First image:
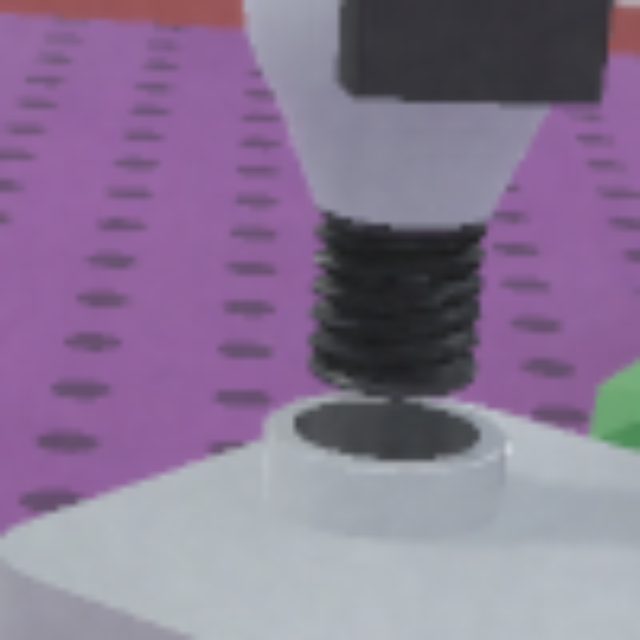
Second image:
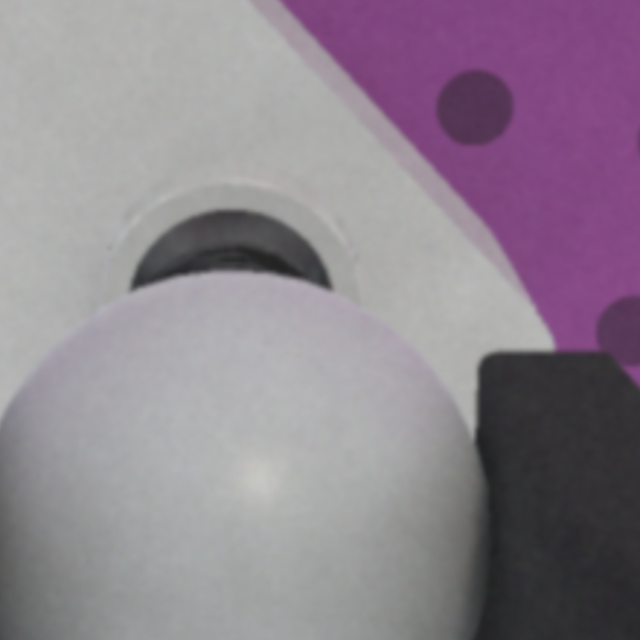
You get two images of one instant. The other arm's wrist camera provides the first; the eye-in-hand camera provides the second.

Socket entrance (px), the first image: (387,429)
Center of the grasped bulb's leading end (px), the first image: (391,374)
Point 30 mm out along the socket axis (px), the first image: (408,128)
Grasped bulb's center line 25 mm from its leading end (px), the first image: (409,121)
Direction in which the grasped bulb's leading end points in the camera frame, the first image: [-0.08, 0.94, 0.32]
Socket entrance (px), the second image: (231,308)
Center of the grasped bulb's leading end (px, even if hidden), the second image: (232,330)
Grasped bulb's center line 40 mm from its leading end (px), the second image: (232,553)
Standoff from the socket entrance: 5.6 mm
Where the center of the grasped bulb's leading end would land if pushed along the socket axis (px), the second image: (232,309)
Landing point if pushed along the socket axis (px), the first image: (387,428)
